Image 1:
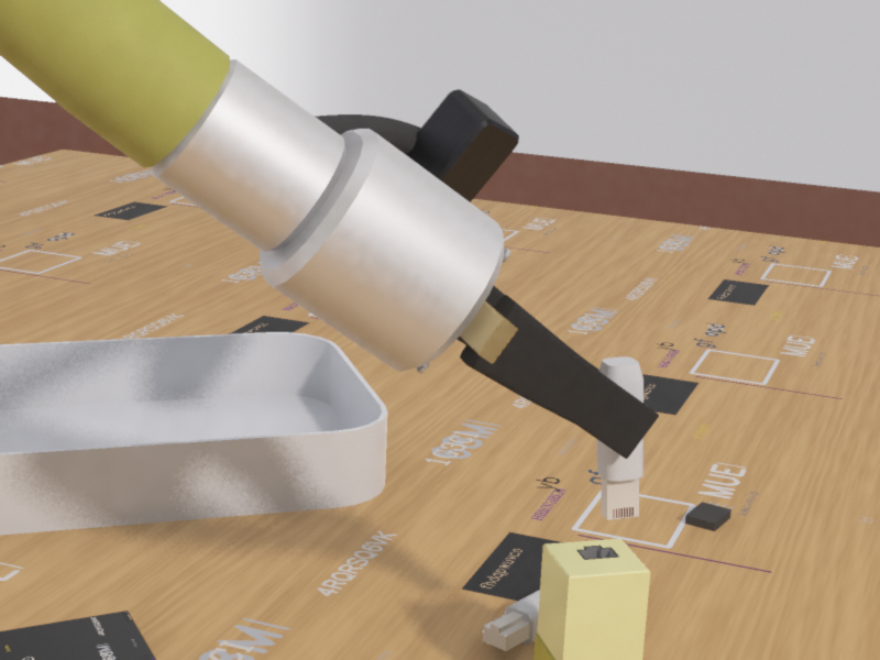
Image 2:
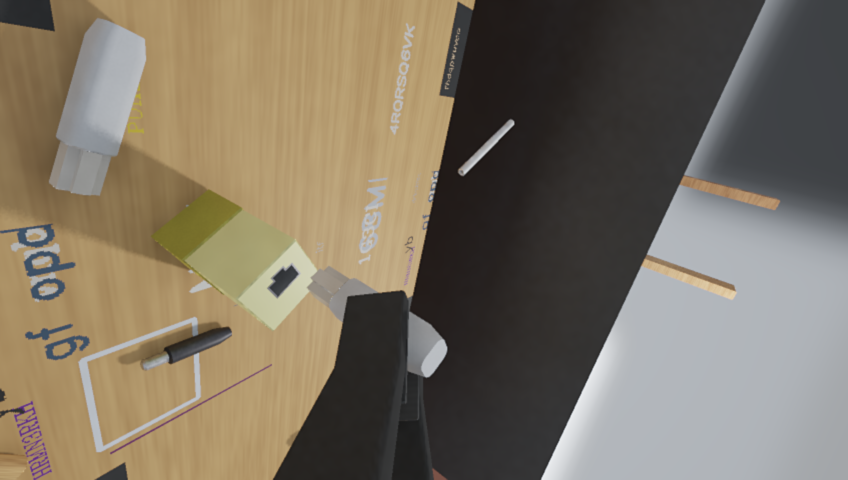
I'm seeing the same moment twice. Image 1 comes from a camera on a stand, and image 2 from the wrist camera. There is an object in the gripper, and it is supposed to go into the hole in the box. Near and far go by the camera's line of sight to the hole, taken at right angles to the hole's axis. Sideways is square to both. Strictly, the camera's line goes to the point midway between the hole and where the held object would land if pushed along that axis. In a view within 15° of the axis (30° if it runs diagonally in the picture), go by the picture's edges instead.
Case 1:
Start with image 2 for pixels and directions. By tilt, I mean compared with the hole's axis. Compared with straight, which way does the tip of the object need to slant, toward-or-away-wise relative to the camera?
Toward the camera

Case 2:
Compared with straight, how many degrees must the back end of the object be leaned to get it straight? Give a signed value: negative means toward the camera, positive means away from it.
+4.4°

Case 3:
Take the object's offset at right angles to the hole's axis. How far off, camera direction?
1.2 mm too far from the camera.

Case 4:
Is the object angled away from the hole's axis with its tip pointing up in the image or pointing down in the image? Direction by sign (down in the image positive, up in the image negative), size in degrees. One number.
-2.2
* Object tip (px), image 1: x=619, y=515
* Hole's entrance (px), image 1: x=597, y=553
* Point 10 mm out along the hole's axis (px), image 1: x=600, y=527
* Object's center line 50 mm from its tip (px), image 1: x=620, y=377
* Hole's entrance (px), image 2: x=284, y=280
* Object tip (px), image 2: x=320, y=280
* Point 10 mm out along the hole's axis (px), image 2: x=301, y=291
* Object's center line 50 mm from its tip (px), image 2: x=420, y=348
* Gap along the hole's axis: 13.8 mm
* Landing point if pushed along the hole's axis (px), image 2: x=297, y=266
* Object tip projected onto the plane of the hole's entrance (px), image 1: x=616, y=551

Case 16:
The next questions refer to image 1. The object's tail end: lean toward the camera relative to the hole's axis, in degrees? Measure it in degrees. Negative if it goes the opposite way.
-2.4

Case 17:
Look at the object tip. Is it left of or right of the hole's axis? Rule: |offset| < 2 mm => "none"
Right

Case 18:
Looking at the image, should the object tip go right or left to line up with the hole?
Left

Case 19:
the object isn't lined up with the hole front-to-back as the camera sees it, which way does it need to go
forward, toward the camera
